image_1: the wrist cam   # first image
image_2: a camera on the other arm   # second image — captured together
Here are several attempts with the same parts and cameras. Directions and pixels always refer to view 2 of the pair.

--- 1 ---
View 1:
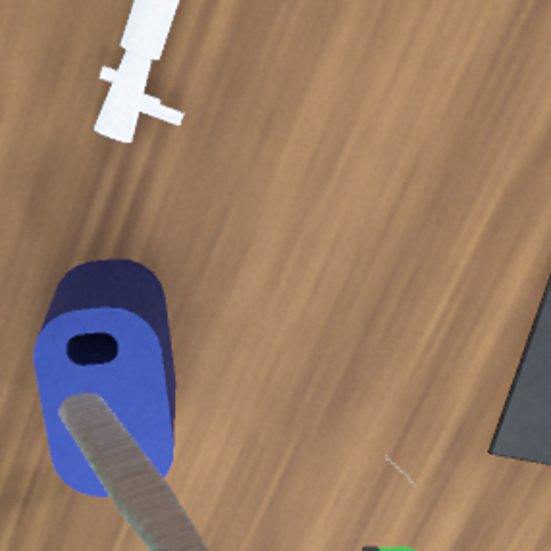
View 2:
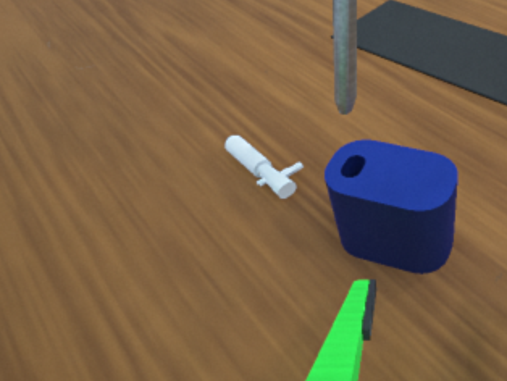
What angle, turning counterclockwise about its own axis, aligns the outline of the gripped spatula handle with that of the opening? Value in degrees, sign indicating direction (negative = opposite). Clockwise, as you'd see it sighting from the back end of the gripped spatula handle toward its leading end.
-2
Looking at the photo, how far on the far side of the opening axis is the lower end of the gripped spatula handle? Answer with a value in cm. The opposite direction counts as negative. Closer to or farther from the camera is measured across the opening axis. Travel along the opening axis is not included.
-0.17
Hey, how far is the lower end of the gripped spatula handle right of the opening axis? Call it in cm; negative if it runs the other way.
+0.07
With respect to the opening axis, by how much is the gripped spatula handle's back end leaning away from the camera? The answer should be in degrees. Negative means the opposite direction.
+17

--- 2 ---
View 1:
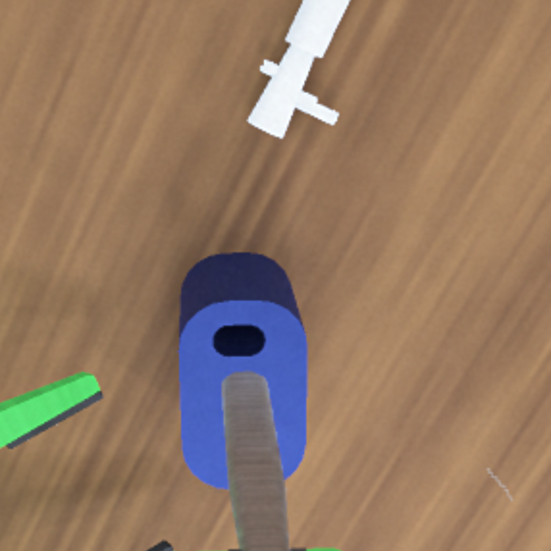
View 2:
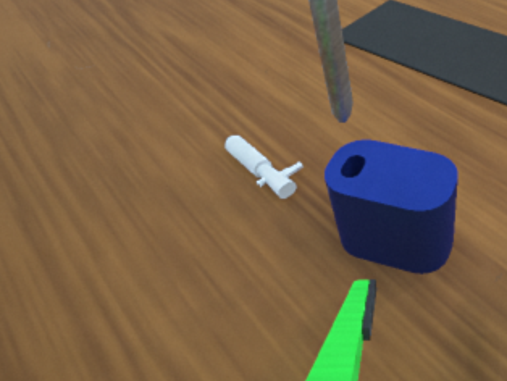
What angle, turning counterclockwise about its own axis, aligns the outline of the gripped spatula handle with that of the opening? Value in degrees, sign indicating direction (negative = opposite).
0
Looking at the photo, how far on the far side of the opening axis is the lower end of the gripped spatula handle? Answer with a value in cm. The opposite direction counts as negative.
0.00
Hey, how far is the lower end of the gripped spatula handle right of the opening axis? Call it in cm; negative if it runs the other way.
0.00
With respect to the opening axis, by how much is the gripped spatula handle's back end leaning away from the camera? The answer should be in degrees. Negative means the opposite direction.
0
